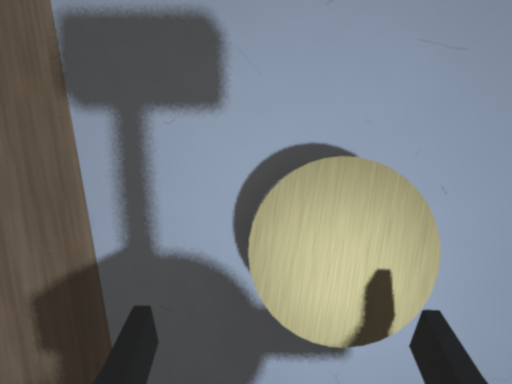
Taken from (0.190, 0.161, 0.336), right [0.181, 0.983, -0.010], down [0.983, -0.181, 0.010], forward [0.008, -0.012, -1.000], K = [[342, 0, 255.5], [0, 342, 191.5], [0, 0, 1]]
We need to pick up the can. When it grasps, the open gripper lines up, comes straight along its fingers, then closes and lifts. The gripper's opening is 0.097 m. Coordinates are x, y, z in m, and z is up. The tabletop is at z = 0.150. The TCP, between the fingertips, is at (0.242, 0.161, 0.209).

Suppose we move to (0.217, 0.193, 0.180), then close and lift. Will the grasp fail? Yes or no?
No

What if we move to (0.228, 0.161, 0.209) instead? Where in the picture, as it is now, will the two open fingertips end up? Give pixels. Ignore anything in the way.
(147, 286) and (407, 290)

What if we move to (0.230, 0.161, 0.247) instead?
(103, 334) and (471, 340)

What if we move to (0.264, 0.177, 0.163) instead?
(221, 325) and (412, 328)

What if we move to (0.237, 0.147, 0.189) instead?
(136, 299) and (360, 302)
